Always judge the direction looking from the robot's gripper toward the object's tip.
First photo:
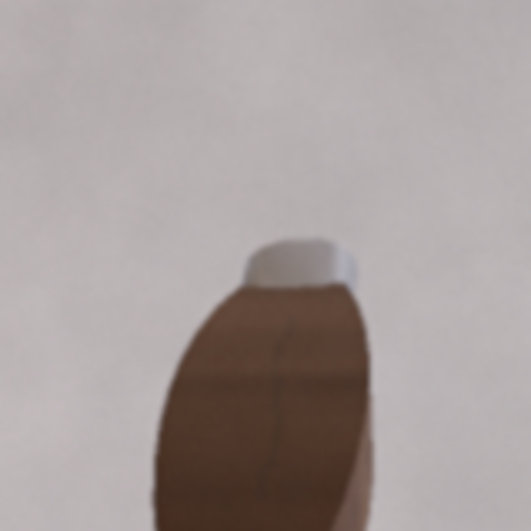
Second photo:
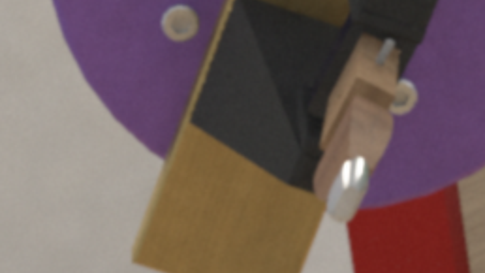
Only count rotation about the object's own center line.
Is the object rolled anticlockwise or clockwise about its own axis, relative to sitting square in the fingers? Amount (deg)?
6° anticlockwise

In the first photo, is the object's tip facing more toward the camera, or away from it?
Away
